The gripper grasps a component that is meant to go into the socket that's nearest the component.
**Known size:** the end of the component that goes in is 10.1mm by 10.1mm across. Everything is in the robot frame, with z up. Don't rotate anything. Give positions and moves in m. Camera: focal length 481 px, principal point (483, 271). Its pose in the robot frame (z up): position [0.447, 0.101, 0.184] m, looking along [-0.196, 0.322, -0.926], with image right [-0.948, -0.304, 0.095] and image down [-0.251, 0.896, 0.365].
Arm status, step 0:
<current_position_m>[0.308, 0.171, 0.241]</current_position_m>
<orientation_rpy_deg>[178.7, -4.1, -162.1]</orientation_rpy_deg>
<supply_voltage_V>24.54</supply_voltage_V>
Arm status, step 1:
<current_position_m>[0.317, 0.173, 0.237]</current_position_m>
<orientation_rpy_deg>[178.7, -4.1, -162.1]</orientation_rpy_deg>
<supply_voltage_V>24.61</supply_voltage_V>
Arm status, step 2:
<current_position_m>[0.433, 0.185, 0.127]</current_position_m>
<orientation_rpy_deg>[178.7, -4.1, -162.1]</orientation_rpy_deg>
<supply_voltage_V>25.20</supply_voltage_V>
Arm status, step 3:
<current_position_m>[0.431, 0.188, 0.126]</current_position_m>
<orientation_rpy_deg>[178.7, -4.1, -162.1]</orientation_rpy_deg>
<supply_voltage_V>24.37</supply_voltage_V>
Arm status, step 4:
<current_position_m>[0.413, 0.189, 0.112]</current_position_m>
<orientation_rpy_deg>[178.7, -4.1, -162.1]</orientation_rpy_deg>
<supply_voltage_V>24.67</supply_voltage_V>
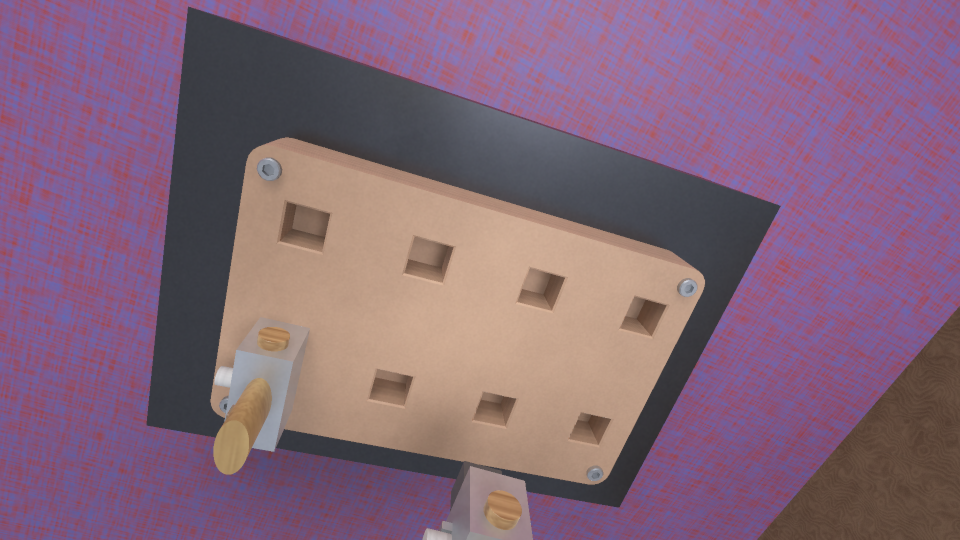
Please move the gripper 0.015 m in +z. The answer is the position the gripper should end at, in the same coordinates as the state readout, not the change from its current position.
[0.413, 0.189, 0.127]
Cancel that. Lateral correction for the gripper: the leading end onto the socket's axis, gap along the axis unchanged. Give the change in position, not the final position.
[-0.007, -0.003, 0.000]
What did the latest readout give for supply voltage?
24.67 V
